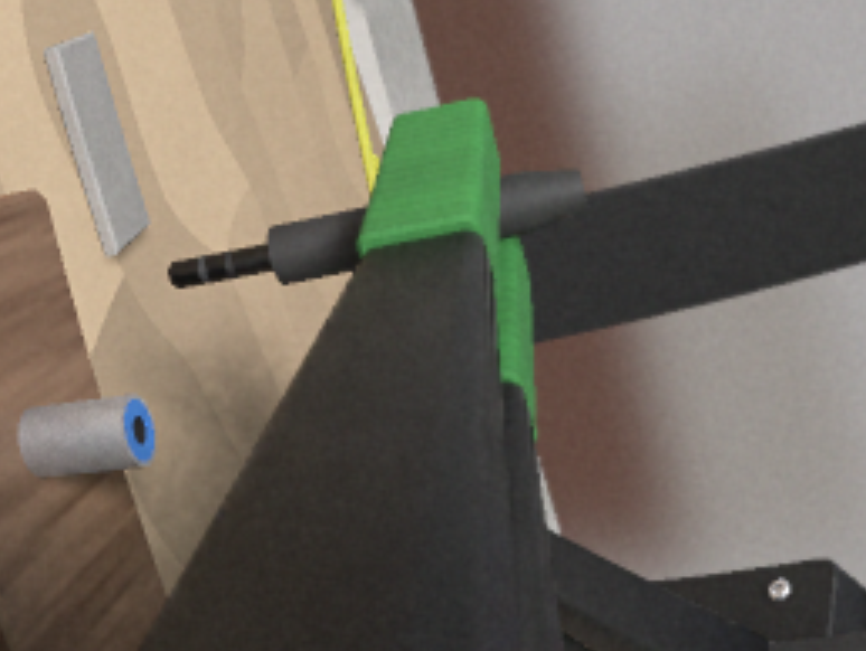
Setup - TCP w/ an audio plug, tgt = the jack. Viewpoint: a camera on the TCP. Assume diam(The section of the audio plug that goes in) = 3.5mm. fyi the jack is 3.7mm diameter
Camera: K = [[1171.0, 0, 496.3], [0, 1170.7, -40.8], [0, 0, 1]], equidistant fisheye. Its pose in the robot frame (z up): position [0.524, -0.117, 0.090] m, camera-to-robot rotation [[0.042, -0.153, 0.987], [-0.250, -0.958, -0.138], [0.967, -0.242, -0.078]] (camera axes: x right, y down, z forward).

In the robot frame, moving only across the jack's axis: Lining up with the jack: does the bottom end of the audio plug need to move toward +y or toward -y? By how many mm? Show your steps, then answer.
Move toward the bottom of the picture ≈ 18.3 mm, along [-0.40, -0.91, 0.00]
Move away from the viewer ≈ -0.9 mm, along [0.91, -0.40, 0.00]
y: 18.3 × -0.91 + -0.9 × -0.4 = -16.3 mm
So: 16.3 mm -y

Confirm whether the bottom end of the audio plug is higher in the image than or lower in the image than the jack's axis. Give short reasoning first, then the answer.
Tip at [172, 276], jack at [139, 430]
Gap along the axis ≈ 8.0 mm
Pushed straight in, it lands at [115, 286]
Its miss has a component of 146.3 px toward the top of the picture
Scale that way ≈ 7.98 px/mm
Offset = 146.3 / 7.98 = 18.3 mm
So: Higher

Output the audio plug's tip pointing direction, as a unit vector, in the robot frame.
[-0.04, 0.01, -1.00]

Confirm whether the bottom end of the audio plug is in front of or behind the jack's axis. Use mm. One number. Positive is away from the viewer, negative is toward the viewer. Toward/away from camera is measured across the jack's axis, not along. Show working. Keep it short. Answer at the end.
Tip at [172, 276], jack at [139, 430]
Gap along the axis ≈ 8.0 mm
Pushed straight in, it lands at [115, 286]
Its miss has a component of 3.1 px away from the viewer
Scale that way ≈ 3.51 px/mm
Offset = 3.1 / 3.51 = 0.9 mm
So: 0.9

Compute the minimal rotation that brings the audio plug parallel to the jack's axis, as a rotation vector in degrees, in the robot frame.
[-1, -2, 0]

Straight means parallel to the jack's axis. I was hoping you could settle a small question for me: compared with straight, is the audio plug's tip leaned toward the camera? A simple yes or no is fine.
Yes

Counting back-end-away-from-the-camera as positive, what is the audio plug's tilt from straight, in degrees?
2 degrees

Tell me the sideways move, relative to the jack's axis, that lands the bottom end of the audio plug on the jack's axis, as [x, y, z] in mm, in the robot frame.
[-8.2, -16.4, 0.0]
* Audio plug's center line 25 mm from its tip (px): [365, 237]
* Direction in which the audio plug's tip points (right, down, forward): [-0.97, 0.24, 0.04]
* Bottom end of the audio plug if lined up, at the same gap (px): [197, 422]
